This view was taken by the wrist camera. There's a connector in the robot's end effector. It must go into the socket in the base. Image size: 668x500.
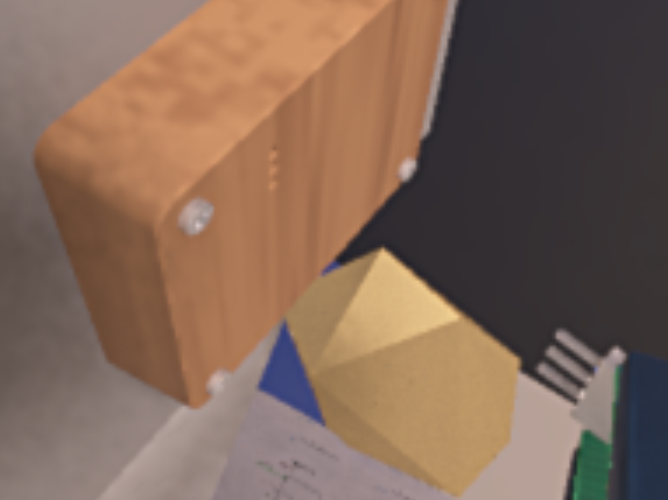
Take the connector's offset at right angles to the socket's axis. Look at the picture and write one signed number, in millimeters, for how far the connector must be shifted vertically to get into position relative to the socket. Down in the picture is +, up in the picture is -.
-1.9 mm
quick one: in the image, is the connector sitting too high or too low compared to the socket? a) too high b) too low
b
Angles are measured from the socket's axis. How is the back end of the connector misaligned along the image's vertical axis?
Tilted down
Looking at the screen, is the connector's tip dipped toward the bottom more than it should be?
No
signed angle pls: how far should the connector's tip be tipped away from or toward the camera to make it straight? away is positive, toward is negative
-9°
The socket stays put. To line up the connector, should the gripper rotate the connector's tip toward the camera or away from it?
Rotate the tip 9° toward the camera.
